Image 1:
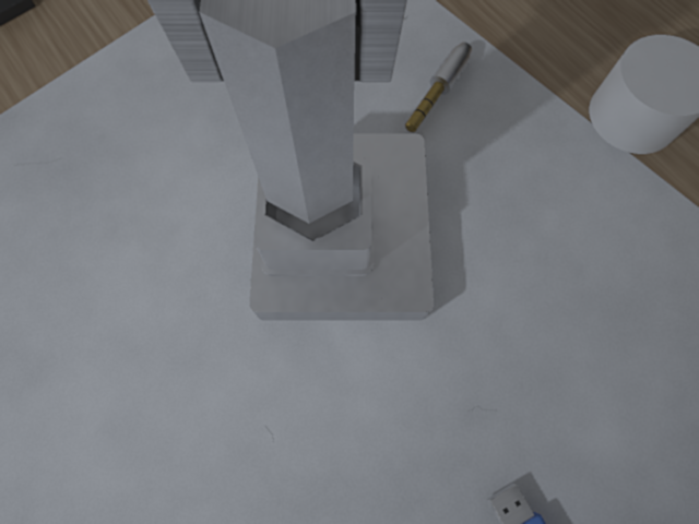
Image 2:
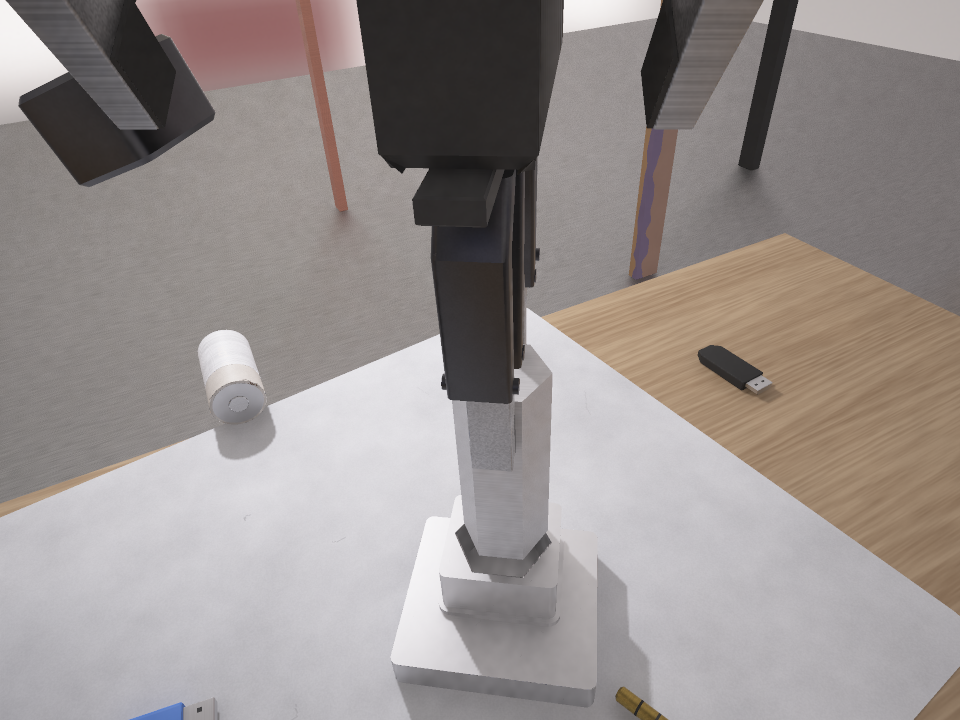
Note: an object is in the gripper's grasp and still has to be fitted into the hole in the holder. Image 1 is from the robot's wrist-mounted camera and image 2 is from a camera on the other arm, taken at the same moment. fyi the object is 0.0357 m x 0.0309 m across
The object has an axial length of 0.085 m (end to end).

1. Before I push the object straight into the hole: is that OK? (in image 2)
Yes. It's lined up and straight, so push it straight in.
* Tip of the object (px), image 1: (310, 178)
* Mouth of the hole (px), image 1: (314, 190)
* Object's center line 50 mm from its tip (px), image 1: (296, 89)
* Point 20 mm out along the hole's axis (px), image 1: (310, 162)
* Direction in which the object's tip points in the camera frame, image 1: [0.00, 0.32, 0.95]
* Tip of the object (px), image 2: (505, 526)
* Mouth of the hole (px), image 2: (502, 538)
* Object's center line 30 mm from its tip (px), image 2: (503, 478)
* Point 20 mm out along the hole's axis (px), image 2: (501, 508)
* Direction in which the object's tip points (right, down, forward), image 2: [0.05, 0.79, 0.61]
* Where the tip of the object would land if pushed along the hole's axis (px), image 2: (505, 536)
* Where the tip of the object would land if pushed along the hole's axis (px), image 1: (311, 187)

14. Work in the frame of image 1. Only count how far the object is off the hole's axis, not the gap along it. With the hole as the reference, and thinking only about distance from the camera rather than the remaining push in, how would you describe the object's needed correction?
Closer to the camera
